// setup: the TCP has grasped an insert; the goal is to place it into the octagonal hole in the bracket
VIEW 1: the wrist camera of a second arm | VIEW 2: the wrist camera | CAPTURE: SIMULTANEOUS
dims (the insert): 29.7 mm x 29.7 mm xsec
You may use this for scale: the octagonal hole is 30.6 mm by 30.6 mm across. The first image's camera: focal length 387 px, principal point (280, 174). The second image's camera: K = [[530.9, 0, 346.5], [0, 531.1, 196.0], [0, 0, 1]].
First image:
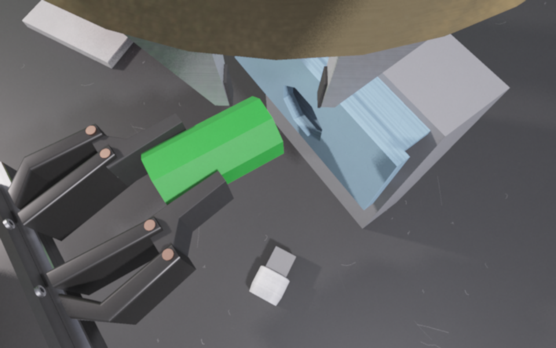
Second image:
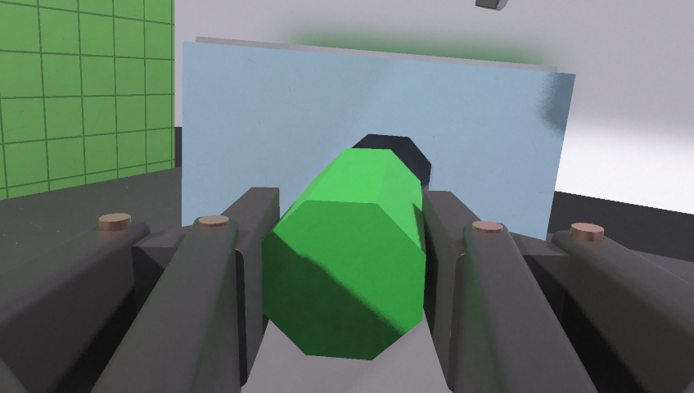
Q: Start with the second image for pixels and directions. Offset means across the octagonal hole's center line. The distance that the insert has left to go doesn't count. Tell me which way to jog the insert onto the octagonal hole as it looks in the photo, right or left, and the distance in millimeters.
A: Right, 6 millimeters
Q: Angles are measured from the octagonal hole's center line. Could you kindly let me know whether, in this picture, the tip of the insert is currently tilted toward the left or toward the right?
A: The tip is tilted toward the right.
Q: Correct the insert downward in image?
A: No
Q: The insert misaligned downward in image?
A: Yes
